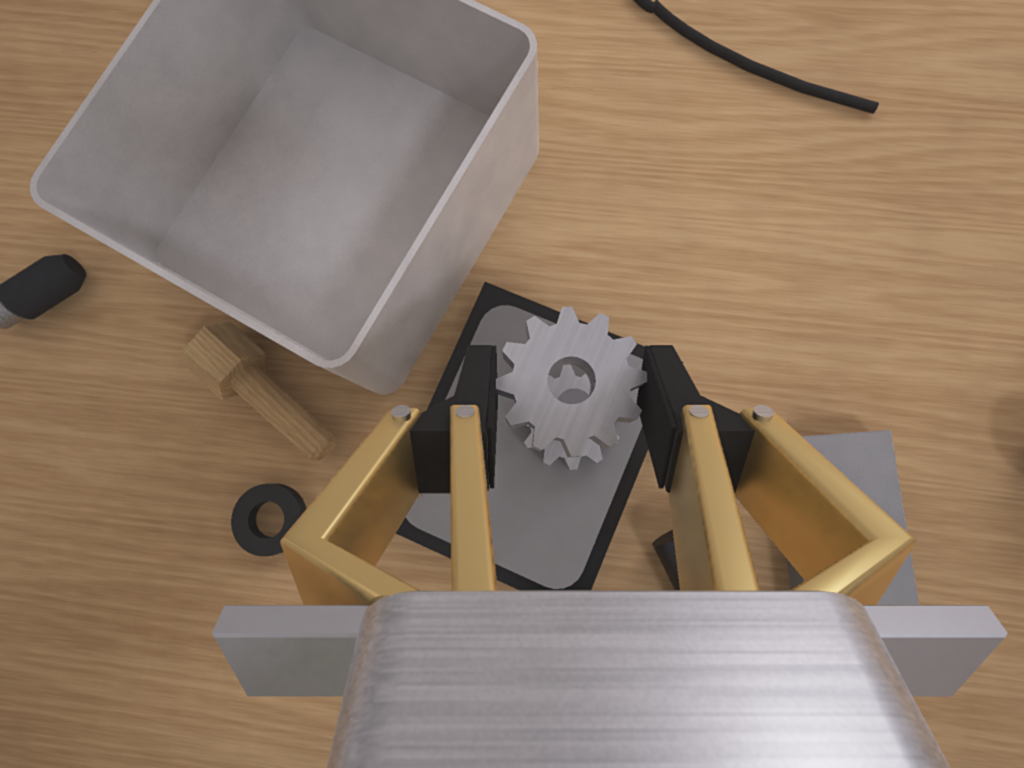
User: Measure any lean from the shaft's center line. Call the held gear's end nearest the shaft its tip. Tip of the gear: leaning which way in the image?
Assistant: Left
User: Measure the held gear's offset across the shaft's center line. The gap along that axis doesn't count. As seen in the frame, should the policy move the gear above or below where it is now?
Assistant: Below
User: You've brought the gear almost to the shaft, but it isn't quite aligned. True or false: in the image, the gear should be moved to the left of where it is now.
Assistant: False
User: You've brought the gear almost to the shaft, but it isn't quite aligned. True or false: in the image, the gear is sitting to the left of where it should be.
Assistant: True
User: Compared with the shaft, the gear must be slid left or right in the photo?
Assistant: Right
